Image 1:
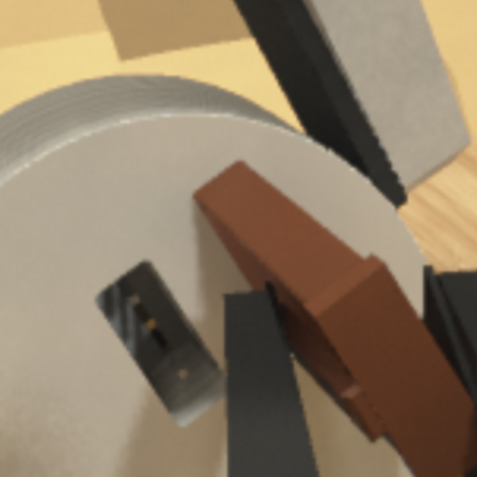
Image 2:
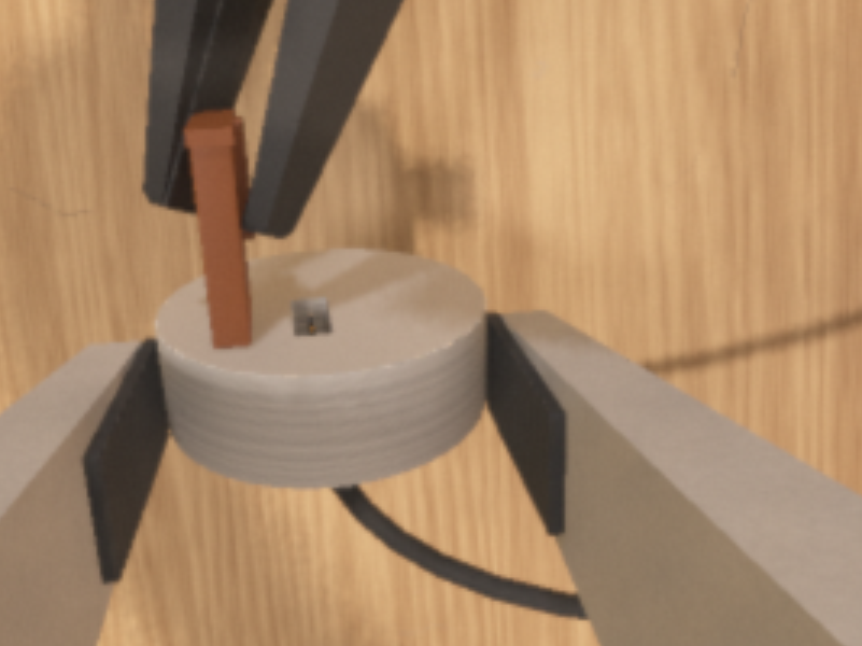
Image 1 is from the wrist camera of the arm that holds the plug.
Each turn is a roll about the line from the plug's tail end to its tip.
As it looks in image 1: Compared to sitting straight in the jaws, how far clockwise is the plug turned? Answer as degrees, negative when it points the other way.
-28
